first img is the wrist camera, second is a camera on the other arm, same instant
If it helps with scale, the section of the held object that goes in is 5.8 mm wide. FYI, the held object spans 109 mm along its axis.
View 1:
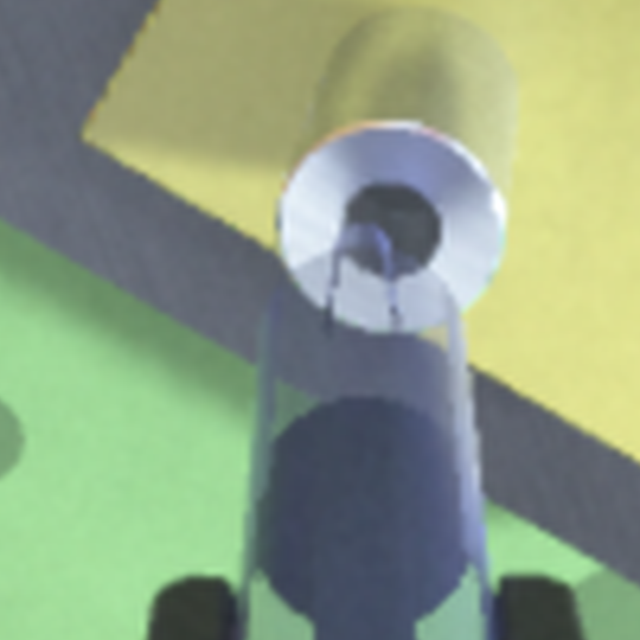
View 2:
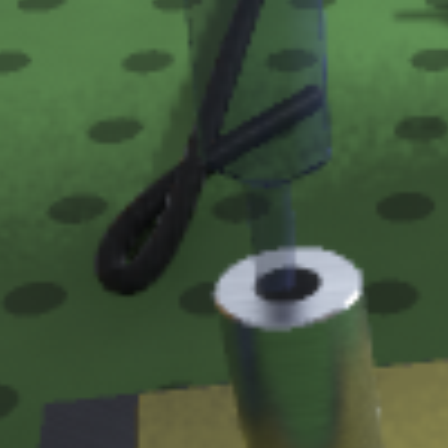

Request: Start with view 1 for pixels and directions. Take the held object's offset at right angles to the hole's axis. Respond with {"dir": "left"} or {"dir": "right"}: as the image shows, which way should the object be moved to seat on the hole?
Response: {"dir": "right"}
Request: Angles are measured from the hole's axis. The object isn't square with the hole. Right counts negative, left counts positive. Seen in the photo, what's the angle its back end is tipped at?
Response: -6°
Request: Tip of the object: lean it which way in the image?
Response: Right
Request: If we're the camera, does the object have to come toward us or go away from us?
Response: toward us
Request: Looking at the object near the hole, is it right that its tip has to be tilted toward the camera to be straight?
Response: Yes
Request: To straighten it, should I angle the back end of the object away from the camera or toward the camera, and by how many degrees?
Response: Away from the camera, 2 degrees
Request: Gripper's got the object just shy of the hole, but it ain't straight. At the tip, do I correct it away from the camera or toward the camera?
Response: Toward
